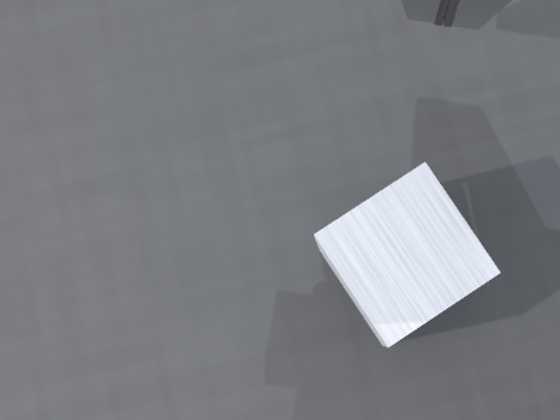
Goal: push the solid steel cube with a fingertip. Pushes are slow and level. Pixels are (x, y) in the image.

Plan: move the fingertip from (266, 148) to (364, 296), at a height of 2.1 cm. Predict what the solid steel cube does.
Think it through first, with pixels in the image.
In the image, it goes mostly down.
The center of mass is at (402, 260).
The push's line passes left of the center of mass.
Pushing down, left of the center of mass, turns it counterclockwise.
Answer: It slides, and turns counterclockwise by about 50° (seen from above).
